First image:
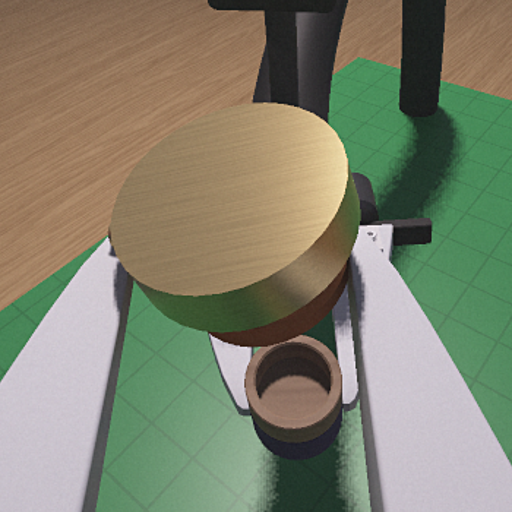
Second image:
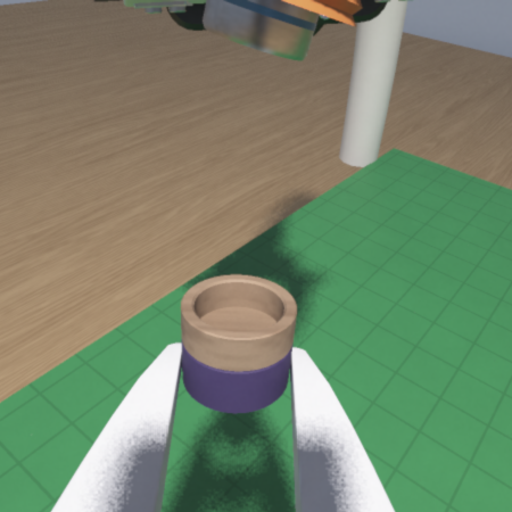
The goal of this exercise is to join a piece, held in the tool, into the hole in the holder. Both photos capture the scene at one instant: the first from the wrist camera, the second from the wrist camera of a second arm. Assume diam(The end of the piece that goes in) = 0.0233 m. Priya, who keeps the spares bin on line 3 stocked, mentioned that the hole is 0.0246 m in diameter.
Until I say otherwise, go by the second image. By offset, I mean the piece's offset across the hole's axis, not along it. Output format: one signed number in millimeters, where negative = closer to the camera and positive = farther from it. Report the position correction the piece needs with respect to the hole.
-7.2

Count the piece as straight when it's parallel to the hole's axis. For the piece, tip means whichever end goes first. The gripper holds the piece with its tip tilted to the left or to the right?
The tip is tilted to the left.

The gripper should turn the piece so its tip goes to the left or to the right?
So the tip goes to the right.
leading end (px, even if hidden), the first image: (278, 289)
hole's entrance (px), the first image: (293, 379)
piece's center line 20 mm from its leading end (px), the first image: (253, 240)
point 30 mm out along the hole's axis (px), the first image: (287, 331)
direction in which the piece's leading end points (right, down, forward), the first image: [0.28, 0.70, 0.66]
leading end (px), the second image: (254, 43)
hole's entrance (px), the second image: (239, 303)
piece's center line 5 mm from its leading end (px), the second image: (260, 18)
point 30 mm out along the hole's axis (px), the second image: (245, 199)
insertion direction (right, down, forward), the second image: [-0.09, 0.85, 0.52]
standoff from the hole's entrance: 63.1 mm
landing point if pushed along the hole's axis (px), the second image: (241, 289)
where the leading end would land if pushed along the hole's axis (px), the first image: (292, 401)
